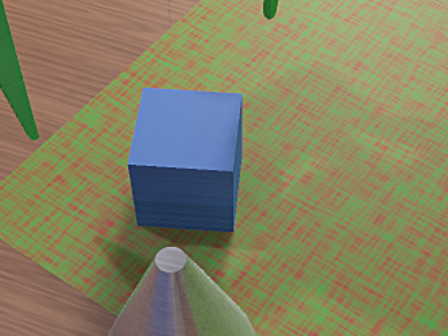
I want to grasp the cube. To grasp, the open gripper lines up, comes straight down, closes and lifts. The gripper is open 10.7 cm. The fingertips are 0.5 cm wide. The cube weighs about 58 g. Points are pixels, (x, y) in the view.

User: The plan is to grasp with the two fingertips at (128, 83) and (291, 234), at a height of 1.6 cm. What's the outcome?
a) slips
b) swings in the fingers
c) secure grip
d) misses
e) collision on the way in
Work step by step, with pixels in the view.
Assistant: Way in: clear.
The fingers overlap it by 2.4 cm from their tips.
They meet a corner or a slope.
That's too steep for friction to hold.
Answer: a
